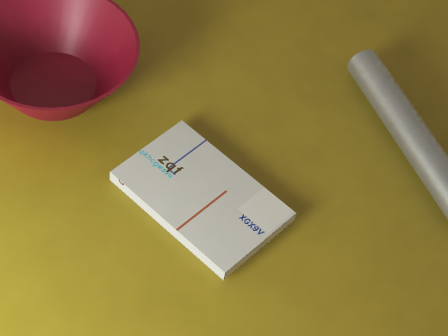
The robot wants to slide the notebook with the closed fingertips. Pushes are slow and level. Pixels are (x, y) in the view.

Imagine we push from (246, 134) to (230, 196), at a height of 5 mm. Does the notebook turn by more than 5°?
Yes.
